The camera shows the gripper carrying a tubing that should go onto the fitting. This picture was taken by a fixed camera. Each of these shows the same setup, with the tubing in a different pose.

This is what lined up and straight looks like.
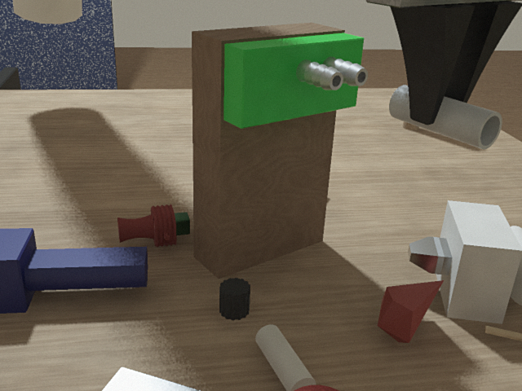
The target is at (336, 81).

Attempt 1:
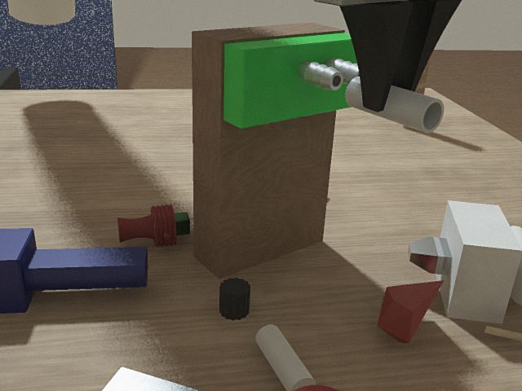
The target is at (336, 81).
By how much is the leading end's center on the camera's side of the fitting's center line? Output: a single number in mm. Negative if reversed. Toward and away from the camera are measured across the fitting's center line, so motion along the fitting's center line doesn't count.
-2
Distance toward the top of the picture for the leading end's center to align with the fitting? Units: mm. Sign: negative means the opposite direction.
+2
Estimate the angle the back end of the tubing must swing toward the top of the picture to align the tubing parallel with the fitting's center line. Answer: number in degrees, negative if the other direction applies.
-0.5
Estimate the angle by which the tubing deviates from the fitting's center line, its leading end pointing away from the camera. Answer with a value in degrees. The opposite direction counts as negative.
-0.2
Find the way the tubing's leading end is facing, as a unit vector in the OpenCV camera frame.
[-0.60, -0.36, 0.71]

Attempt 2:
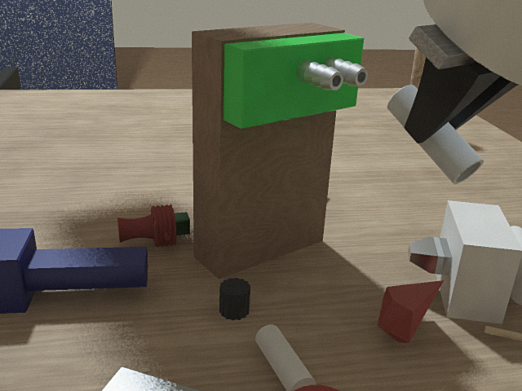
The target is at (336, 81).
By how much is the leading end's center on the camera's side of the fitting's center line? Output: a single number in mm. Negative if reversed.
+1
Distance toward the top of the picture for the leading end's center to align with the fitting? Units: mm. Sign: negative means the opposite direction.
-2
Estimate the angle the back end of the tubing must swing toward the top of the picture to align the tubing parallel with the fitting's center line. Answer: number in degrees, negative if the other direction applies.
+26.7
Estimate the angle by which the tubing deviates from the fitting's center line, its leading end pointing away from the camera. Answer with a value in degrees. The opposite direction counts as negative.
-10.7
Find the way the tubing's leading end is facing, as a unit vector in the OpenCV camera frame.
[-0.51, -0.75, 0.41]

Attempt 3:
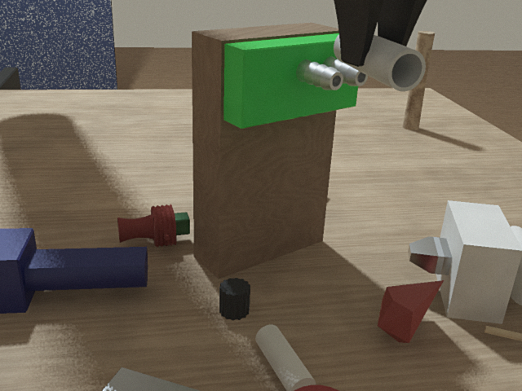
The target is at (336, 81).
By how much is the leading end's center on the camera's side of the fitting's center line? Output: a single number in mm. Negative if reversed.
+29
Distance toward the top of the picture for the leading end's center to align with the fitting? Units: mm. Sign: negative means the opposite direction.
-18
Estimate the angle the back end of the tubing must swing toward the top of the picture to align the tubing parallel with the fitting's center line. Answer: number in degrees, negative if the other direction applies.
+5.2
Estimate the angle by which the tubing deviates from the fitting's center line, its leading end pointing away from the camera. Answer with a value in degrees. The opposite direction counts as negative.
+17.3
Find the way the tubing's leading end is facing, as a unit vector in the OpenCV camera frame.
[-0.32, -0.43, 0.85]

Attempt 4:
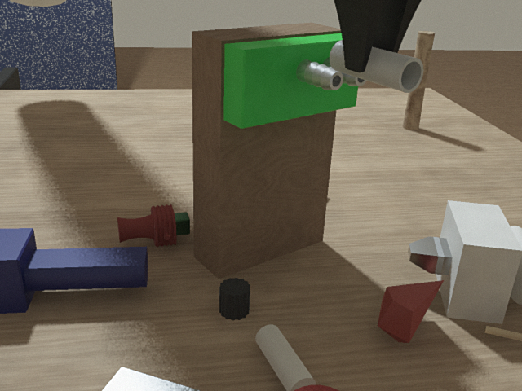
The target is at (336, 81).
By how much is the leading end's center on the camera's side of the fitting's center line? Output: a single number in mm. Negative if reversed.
+3
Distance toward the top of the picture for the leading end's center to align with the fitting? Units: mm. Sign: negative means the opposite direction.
-13
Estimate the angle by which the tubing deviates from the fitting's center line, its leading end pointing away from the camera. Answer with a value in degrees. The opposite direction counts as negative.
+2.2
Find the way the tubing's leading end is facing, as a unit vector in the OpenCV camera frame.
[-0.56, -0.38, 0.74]

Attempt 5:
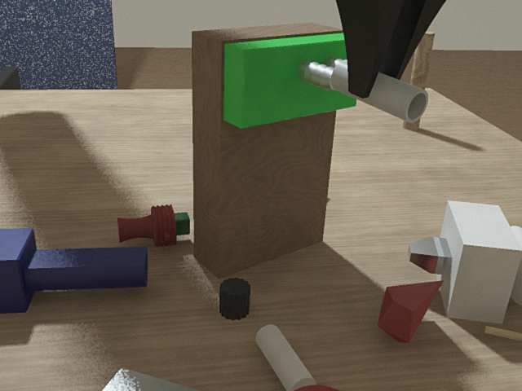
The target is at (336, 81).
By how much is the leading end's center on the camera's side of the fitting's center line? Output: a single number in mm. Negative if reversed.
+5
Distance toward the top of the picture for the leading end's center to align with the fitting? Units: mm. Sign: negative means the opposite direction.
-4
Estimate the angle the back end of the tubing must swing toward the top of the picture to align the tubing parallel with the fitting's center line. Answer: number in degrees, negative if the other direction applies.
+4.0
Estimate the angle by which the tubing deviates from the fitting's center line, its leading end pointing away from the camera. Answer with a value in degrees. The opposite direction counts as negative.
-4.3
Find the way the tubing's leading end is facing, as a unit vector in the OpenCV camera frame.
[-0.63, -0.44, 0.64]

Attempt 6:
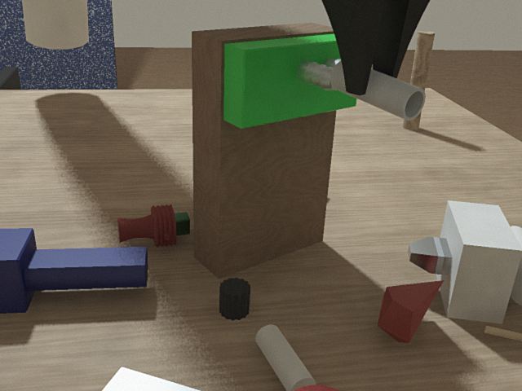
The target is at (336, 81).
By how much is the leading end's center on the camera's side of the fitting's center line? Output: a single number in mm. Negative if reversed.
+1
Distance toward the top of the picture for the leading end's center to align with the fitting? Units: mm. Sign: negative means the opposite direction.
-4
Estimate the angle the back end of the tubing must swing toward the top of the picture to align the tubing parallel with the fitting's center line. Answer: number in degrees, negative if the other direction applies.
+3.8
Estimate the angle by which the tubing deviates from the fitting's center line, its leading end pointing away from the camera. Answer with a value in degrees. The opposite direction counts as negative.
-3.4
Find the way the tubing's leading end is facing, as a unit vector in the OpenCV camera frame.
[-0.62, -0.43, 0.66]

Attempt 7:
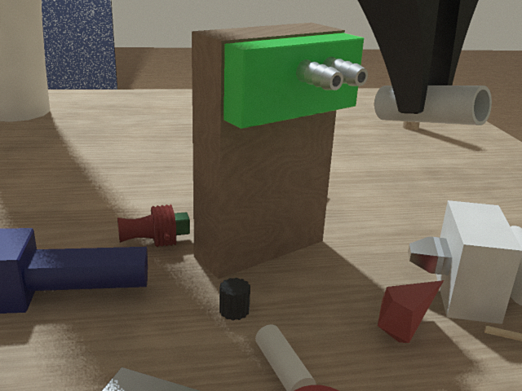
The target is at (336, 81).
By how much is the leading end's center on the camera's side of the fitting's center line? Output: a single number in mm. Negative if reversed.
+8
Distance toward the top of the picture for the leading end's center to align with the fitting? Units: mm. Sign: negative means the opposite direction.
+3
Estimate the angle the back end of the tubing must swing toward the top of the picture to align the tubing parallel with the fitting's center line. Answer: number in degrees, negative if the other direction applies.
-13.6
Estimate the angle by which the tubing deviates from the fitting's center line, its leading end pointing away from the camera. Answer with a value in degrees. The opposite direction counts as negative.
-0.9
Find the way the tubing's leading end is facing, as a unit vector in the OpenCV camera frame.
[-0.66, -0.14, 0.74]
